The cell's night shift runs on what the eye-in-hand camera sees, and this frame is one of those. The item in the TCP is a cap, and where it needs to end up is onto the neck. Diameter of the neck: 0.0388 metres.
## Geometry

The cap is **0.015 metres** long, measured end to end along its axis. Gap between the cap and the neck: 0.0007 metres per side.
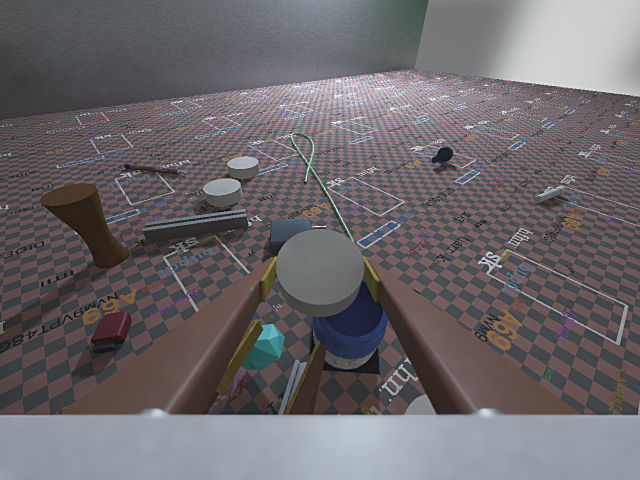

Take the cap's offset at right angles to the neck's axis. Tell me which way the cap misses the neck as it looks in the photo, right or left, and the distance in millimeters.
Left, 19.3 millimeters
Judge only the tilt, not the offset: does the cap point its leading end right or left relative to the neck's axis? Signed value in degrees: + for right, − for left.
-1
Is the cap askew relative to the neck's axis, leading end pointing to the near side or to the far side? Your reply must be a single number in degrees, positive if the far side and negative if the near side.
-2
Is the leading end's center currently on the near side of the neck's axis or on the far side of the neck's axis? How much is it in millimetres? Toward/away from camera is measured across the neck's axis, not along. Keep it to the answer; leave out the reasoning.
12.6 mm to the far side
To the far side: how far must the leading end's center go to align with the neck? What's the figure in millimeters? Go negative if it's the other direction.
-12.6
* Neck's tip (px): (352, 305)
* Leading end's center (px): (319, 277)
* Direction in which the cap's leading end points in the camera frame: [-0.02, 0.61, 0.79]
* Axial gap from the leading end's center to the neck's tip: 2.3 mm
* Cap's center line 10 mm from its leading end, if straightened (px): (319, 268)
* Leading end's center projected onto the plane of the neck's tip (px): (319, 279)
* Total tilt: 2 degrees
